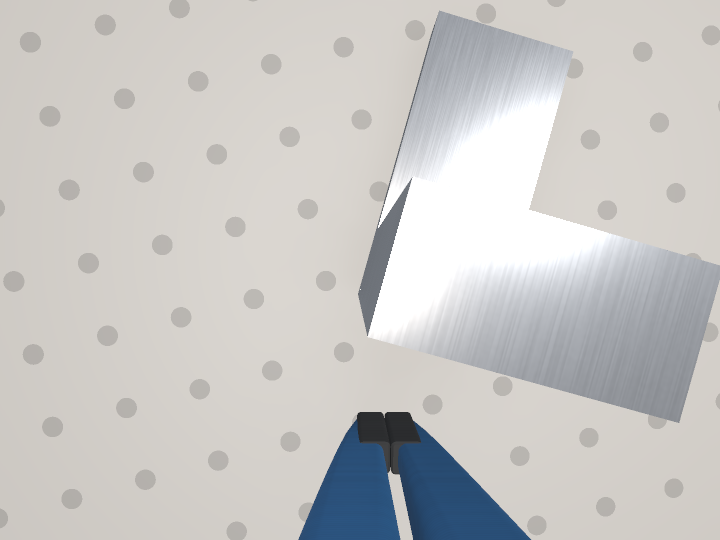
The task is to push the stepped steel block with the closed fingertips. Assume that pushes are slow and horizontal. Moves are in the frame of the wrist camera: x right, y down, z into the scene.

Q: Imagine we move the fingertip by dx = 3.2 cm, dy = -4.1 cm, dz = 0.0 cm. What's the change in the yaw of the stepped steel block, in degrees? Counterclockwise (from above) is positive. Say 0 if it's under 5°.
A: 20

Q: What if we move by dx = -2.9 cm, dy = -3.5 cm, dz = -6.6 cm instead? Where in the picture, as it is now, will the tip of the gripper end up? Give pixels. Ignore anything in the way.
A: (124, 382)
